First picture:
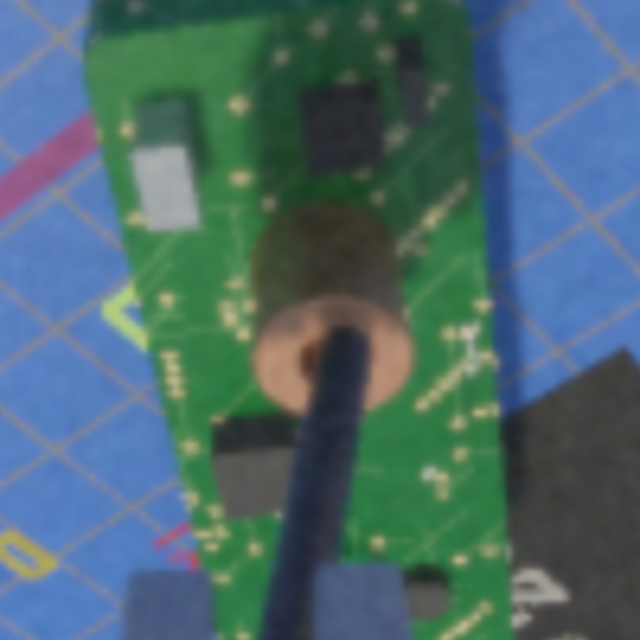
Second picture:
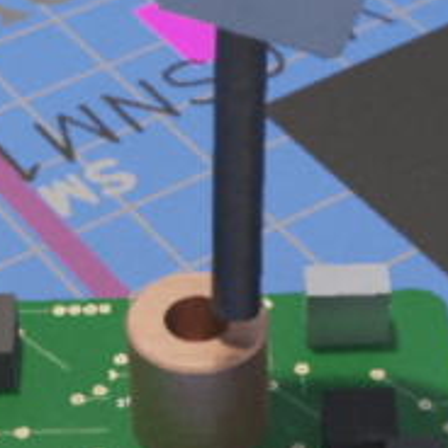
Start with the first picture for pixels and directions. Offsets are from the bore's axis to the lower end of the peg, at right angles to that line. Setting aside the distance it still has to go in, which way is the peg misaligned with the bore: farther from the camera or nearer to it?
Nearer
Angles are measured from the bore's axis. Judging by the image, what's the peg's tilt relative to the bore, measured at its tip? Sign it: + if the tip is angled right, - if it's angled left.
11°
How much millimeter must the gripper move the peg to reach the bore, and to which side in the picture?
1.2 mm to the left
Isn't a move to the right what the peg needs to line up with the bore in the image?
No
